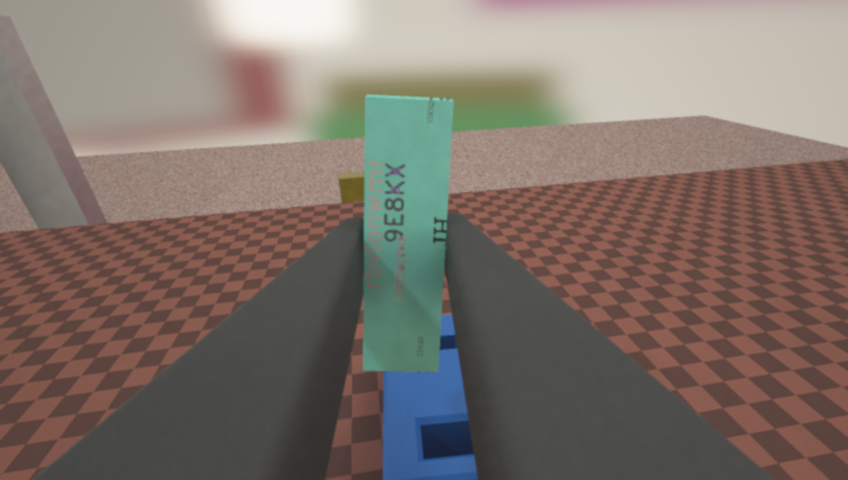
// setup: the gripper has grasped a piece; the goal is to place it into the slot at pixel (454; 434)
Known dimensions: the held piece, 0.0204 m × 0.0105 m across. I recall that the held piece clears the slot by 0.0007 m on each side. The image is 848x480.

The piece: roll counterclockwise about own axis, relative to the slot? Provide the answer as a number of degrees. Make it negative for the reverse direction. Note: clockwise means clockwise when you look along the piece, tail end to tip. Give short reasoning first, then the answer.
Across its tip, its midline runs from (367, 361) to (435, 363)
Matched to the slot, that would run from (367, 363) to (434, 362)
So it's rolled about 3° clockwise
=> -3

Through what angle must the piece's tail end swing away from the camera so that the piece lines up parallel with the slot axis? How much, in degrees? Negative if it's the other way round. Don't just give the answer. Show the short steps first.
If it were straight, the piece would be seen about 44° from end-on
It's seen about 59° from end-on
Its tail end leans 59 - 44 = 15° away from the camera, so its tip points toward the camera
=> -15

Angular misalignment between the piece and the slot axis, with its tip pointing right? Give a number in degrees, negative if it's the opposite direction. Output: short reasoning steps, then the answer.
Tip at (401, 362)
50 mm back along its center line: (406, 186)
If it were straight, that would be at (388, 199)
The difference has a component of 15.0 px right
At about 4.19 px/mm, that's 15.0 / 4.19 = 3.6 mm
Its tail end leans asin(3.6 / 50) = 4° that way, so its tip points left
=> -4
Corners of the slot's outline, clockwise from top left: (420, 421), (483, 415), (492, 448), (423, 456)
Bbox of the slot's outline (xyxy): [420, 415, 492, 456]
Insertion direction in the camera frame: [0.03, 0.88, 0.48]
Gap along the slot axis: 32.8 mm
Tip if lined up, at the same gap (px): (456, 361)
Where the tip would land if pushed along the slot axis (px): (406, 435)
